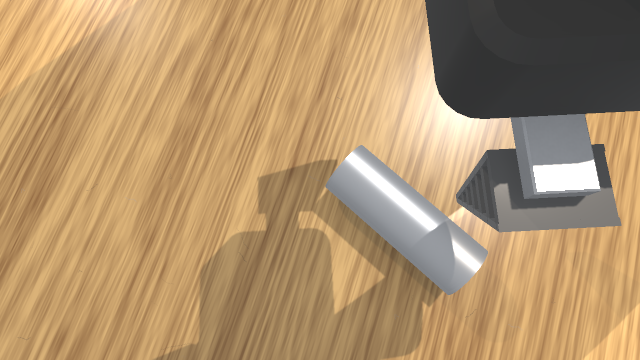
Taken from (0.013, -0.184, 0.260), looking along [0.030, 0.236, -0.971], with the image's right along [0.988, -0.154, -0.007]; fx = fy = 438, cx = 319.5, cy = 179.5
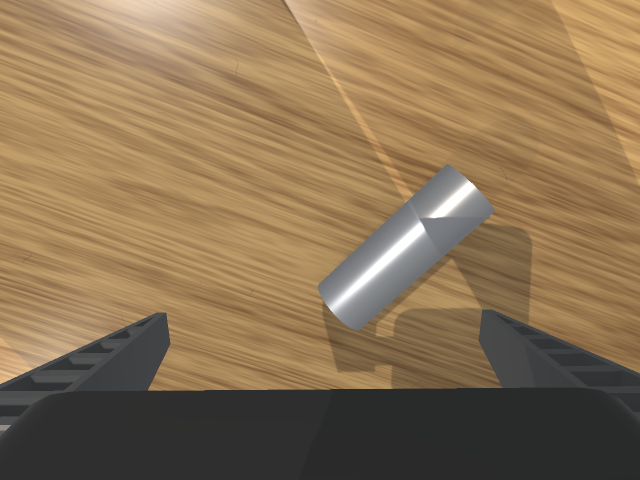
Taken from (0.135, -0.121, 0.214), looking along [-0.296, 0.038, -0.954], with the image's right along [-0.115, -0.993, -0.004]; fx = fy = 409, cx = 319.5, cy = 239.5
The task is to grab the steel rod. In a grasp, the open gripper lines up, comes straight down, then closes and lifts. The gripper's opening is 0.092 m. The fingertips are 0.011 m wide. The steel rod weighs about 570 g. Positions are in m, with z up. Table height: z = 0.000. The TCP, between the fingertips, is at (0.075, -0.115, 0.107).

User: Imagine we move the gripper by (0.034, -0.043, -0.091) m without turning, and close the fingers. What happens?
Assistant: A finger catches its edge, and pushes it aside.

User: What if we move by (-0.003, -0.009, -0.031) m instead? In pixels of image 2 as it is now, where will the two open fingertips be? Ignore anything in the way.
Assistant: (223, 290) and (473, 288)
